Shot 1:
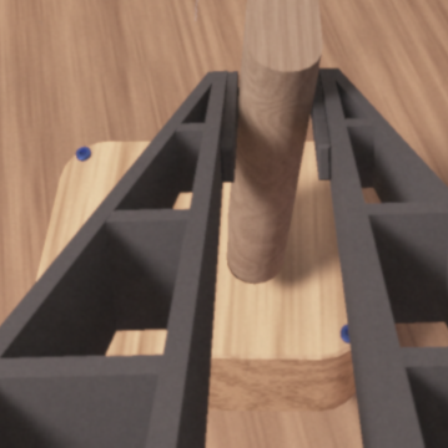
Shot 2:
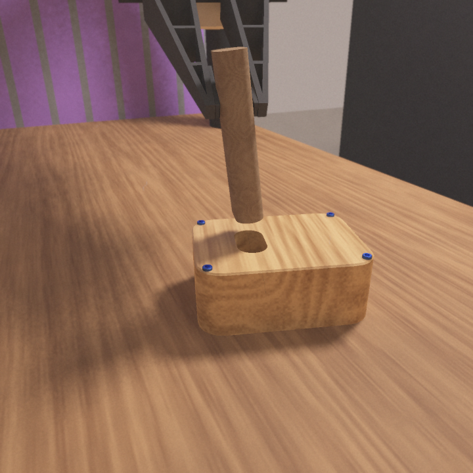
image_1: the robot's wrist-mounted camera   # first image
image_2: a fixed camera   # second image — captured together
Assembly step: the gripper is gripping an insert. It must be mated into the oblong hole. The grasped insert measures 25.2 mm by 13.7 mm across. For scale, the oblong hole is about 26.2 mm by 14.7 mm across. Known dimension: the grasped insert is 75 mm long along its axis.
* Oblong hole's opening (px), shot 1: (256, 236)
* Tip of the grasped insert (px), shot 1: (255, 234)
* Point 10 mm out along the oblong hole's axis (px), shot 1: (254, 215)
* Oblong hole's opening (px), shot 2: (250, 240)
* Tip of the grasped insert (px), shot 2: (247, 213)
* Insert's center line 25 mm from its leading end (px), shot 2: (241, 164)
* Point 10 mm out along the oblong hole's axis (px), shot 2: (250, 222)
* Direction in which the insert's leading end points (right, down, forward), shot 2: [0.11, 0.89, 0.44]
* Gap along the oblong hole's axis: 12 mm
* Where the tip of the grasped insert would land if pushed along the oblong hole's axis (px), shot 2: (247, 235)
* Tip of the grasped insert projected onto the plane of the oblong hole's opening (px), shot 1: (257, 259)
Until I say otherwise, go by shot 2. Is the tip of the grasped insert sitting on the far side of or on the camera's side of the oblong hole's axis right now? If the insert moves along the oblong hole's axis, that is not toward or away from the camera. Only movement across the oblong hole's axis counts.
Far side
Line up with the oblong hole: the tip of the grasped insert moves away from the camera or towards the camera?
Towards
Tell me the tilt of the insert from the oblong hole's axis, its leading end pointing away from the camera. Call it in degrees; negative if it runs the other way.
1
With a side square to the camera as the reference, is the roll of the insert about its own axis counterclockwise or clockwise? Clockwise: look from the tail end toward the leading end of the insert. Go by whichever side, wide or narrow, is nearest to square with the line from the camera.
Counterclockwise
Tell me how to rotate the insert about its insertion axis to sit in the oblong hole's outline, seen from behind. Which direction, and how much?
Clockwise, 2 degrees
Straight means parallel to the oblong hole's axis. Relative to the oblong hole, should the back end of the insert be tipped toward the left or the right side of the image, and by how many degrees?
Toward the right side, 6 degrees
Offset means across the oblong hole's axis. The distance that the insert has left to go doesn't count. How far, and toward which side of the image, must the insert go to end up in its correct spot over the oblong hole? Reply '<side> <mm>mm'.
right 2mm
